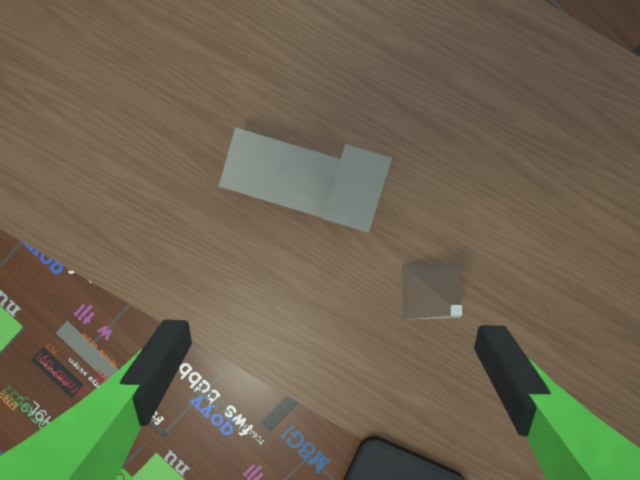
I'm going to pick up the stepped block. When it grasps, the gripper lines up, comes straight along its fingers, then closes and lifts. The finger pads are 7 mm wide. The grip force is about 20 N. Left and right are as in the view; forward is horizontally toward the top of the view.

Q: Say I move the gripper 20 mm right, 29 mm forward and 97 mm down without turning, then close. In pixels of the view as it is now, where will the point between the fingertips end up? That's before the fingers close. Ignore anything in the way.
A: (369, 228)

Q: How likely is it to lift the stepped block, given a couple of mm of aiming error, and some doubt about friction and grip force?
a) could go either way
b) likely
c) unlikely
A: a

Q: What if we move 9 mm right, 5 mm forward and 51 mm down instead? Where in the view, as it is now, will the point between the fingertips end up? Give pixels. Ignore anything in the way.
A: (352, 285)

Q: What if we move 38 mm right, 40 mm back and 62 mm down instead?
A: (413, 378)

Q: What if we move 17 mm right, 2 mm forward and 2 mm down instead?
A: (386, 325)
